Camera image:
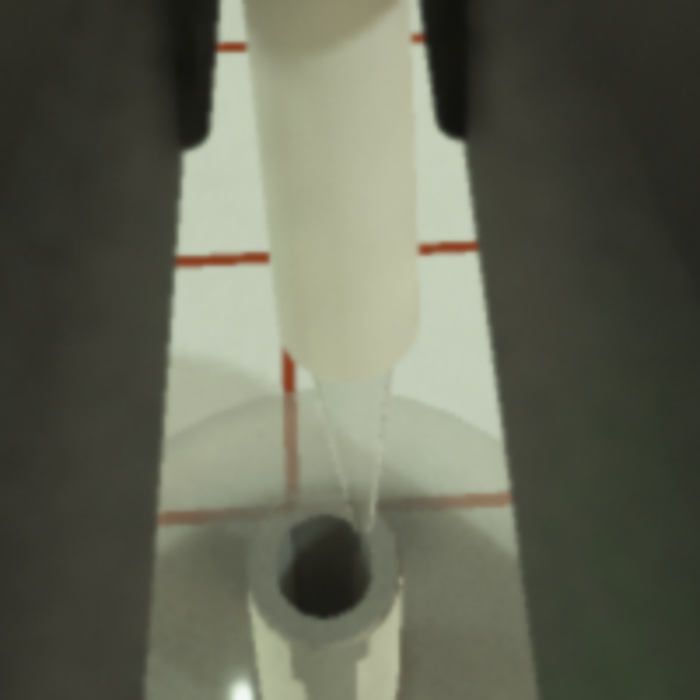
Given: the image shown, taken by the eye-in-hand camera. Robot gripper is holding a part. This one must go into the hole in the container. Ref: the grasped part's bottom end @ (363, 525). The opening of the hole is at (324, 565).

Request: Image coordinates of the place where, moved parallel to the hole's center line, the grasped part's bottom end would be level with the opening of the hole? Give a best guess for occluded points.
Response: (363, 555)
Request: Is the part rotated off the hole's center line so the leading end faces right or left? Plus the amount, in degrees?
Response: Right, 2°
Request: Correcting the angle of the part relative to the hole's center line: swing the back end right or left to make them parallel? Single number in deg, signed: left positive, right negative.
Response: -2
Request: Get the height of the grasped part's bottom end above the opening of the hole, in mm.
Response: 6.5 mm
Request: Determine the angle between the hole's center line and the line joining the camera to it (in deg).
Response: 19°
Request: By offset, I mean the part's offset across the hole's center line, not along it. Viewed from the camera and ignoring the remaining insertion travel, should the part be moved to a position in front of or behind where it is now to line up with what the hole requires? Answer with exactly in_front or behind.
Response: in_front
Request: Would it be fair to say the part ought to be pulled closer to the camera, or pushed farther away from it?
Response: pulled
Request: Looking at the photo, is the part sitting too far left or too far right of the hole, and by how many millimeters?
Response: Too far right, 3.2 mm
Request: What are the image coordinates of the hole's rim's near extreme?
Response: (325, 618)
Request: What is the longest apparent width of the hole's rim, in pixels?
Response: 104 px
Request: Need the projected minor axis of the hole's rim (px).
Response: 99 px
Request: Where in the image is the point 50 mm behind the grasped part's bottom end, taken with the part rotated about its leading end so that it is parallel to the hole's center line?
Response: (362, 217)
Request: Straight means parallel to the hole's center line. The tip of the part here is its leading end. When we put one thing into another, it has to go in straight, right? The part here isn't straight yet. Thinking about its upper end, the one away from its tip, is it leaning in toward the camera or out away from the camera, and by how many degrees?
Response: Out away from the camera, 9 degrees.
